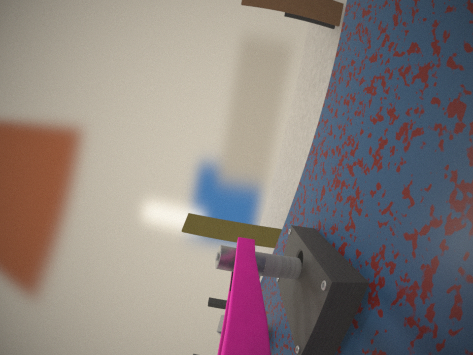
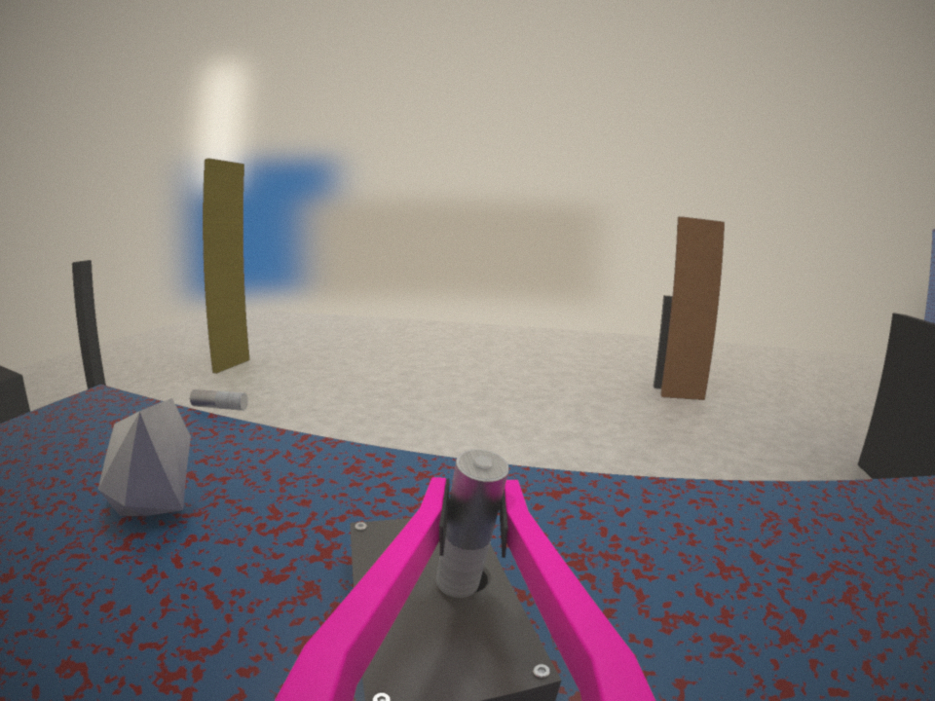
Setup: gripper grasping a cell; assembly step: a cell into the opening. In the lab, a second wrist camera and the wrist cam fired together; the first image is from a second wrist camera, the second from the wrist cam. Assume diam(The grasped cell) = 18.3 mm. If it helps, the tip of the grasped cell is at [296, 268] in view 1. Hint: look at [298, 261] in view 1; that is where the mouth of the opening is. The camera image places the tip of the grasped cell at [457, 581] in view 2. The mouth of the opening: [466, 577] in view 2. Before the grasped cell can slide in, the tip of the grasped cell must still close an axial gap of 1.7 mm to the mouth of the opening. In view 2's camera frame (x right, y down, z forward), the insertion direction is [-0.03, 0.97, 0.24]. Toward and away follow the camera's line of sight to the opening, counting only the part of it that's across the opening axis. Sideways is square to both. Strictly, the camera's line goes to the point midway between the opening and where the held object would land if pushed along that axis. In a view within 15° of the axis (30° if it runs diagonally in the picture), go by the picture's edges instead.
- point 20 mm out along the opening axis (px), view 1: [275, 258]
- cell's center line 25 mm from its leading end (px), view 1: [268, 265]
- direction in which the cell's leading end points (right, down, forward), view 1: [0.95, 0.25, 0.17]
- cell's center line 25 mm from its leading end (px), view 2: [465, 543]
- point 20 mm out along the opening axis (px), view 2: [467, 542]
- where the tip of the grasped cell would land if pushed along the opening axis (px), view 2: [457, 584]
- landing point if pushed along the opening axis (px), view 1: [298, 268]
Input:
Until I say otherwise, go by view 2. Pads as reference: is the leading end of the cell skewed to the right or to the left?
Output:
left
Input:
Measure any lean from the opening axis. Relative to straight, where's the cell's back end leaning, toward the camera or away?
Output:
It's leaning toward the camera.
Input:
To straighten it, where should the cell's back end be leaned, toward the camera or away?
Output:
It should be leaned away from the camera.
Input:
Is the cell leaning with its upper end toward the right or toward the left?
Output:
Its upper end is leaning toward the right.
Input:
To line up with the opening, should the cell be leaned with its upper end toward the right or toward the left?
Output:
Its upper end should be leaned toward the left.
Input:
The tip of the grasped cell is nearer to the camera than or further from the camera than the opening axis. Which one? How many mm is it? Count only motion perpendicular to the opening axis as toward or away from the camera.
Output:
nearer, 4.9 mm
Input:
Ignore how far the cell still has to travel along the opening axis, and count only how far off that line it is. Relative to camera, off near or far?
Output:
Near
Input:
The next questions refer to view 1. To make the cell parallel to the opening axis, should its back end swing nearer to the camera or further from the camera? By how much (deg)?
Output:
further, 11°
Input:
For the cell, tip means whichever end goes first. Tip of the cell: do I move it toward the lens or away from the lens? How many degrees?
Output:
Toward the lens, 11°
